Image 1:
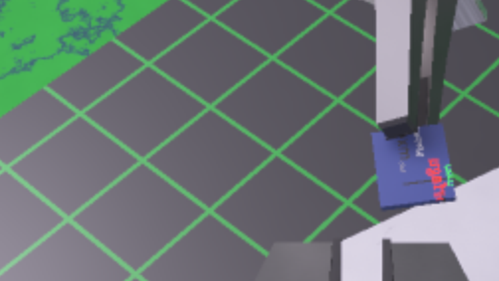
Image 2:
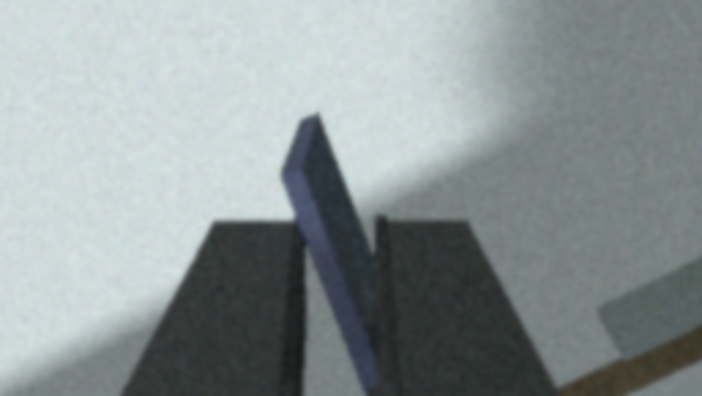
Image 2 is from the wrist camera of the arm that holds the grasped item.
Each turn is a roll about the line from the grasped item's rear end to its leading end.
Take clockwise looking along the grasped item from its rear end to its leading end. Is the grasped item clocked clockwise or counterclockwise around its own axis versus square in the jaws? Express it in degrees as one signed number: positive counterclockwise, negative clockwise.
21

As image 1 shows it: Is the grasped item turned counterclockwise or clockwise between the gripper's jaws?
clockwise

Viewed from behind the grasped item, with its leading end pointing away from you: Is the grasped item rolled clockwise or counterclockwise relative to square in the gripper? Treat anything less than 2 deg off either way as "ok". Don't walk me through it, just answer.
counterclockwise

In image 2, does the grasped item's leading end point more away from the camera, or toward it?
away
